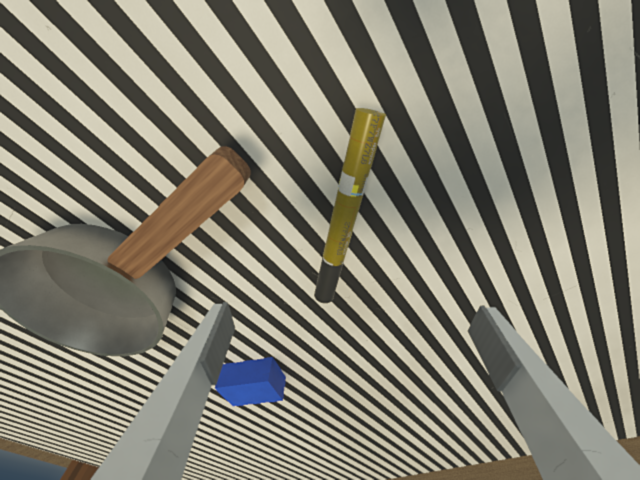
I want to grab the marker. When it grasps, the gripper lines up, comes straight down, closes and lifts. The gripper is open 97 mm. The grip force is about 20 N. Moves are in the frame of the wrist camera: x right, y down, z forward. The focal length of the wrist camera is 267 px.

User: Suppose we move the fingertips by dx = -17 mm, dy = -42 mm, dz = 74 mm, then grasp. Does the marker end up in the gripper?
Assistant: Yes.

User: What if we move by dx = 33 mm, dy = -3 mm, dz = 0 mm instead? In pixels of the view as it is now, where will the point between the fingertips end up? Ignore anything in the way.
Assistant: [433, 308]

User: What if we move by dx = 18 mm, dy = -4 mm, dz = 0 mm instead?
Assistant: [396, 305]

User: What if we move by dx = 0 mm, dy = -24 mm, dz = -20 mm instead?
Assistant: [358, 262]

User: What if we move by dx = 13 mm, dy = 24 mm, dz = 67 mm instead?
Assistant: [359, 322]
